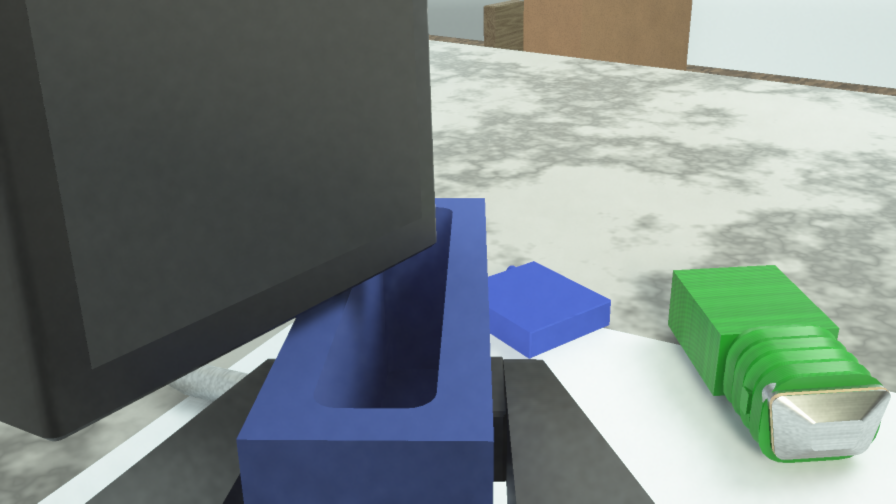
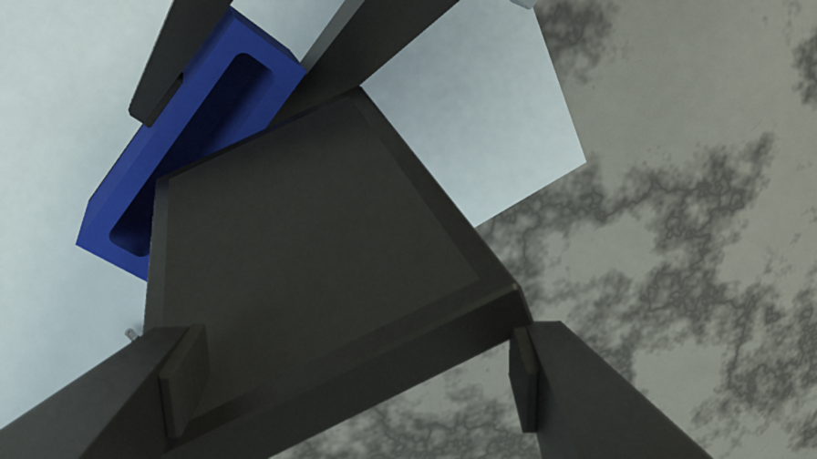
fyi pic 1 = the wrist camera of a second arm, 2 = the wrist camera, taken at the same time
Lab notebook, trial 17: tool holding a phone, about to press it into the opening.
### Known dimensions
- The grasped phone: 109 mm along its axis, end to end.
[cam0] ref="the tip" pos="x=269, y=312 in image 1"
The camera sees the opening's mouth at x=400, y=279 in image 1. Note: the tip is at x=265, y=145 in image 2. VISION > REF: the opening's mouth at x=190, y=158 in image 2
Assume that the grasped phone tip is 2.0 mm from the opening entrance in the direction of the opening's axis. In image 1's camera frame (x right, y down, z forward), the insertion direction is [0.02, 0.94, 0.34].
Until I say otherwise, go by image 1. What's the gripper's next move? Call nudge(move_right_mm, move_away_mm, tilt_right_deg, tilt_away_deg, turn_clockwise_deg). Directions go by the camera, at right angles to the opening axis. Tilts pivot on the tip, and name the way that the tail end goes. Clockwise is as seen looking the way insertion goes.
nudge(15.8, 11.6, 1, -3, -29)

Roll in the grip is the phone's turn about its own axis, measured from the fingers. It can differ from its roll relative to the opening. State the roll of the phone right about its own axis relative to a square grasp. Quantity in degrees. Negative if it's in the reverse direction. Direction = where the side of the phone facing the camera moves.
20
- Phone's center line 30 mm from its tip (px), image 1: x=239, y=35
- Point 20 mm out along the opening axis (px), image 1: x=395, y=125
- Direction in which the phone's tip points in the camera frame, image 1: [0.03, 0.95, 0.30]
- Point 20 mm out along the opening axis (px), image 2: x=192, y=183
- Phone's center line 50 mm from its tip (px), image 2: x=288, y=223
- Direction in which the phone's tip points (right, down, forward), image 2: [-0.26, -0.42, 0.87]
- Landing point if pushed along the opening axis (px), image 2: x=264, y=143
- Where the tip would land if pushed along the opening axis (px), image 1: x=270, y=328
